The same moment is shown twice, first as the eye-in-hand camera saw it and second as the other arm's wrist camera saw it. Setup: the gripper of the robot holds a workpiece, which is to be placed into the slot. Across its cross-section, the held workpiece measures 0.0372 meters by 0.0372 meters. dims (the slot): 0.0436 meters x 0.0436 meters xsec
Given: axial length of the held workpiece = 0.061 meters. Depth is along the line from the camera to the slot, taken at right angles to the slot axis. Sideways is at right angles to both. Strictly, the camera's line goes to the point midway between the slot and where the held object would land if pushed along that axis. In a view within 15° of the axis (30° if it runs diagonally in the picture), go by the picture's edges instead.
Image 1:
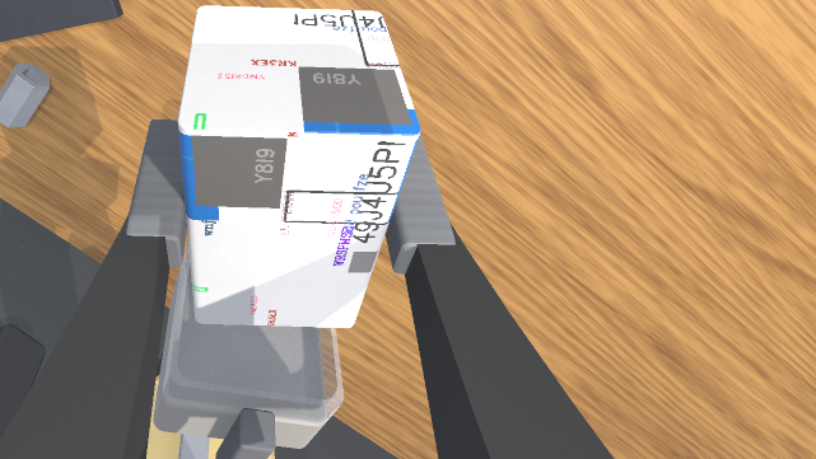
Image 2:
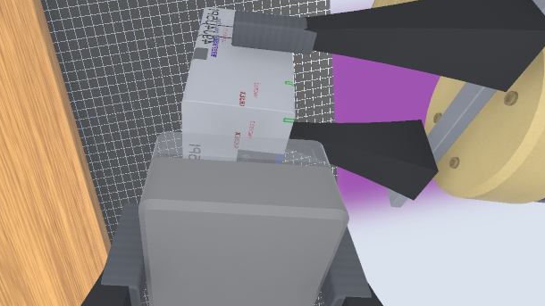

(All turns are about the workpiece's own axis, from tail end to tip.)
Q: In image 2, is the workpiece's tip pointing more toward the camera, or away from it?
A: Toward
